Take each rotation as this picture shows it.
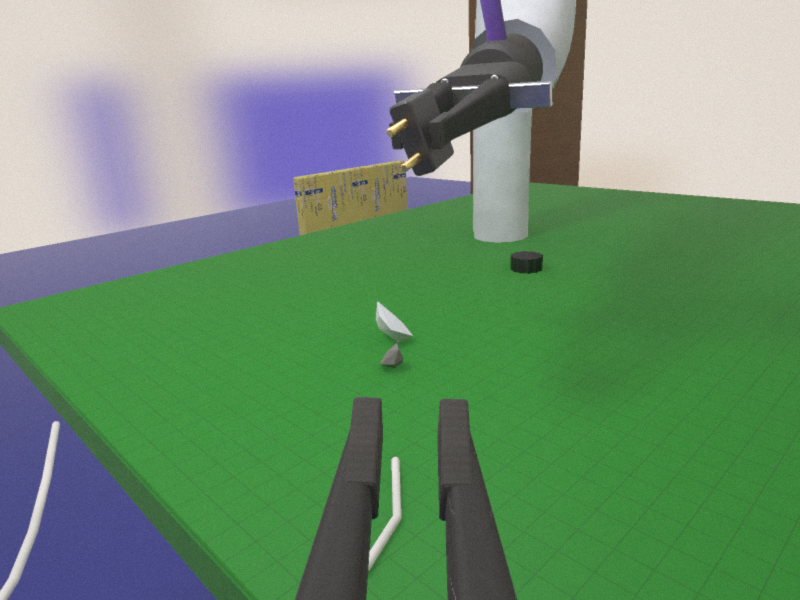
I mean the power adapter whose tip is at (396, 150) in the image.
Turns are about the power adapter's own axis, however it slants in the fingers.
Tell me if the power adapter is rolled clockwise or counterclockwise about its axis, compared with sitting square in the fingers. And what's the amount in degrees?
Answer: 16° counterclockwise
